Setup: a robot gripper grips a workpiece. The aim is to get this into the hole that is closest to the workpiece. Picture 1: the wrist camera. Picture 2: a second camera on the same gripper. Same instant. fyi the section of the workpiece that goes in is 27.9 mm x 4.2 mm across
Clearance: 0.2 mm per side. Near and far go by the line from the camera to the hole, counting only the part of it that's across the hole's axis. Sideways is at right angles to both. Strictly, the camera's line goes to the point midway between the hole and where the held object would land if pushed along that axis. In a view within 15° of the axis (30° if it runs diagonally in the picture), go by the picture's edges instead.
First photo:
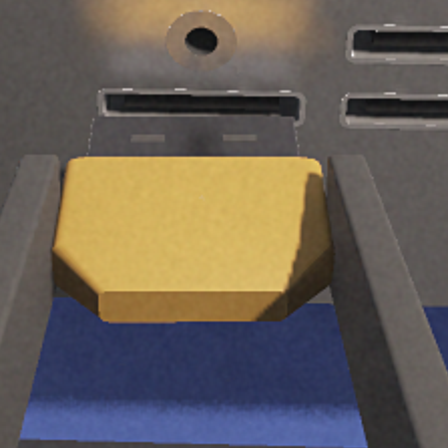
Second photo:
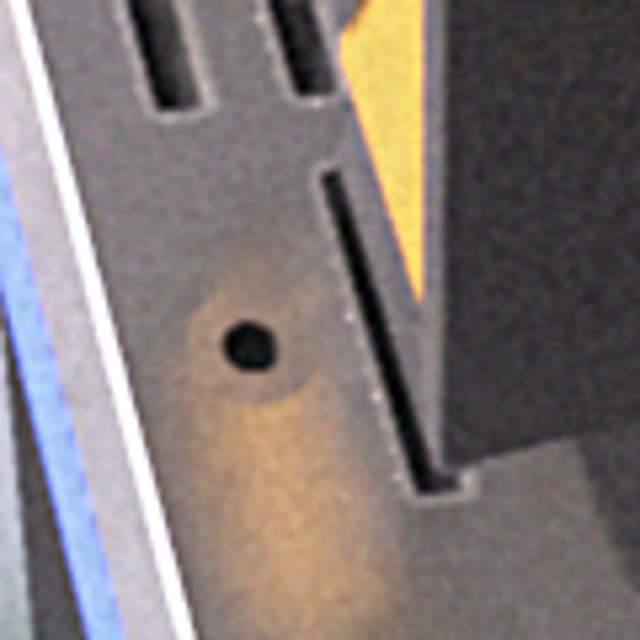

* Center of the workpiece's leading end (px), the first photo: [193, 127]
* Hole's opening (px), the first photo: [201, 107]
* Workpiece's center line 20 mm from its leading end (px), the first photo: [193, 227]
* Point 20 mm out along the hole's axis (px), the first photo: [195, 199]
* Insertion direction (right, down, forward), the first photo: [0.03, -0.53, 0.85]
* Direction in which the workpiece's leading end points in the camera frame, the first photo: [-0.01, -0.55, 0.83]
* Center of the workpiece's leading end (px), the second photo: [410, 307]
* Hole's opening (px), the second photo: [392, 327]
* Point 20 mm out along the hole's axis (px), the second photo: [455, 188]
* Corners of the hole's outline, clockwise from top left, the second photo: [316, 171], [371, 164], [472, 489], [415, 498]
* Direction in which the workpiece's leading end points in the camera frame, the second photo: [-0.25, 0.44, 0.86]
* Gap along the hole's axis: 4.7 mm
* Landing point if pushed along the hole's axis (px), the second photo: [396, 337]
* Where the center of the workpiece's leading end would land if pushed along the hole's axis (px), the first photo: [195, 107]
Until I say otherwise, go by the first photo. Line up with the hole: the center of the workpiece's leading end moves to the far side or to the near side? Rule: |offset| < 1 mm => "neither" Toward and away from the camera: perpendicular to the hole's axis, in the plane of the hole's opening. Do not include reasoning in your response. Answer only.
neither
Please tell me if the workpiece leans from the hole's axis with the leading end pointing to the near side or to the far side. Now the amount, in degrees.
1.1 degrees to the near side
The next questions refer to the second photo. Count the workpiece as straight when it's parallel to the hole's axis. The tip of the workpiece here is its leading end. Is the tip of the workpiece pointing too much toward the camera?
Yes
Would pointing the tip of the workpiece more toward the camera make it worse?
Yes
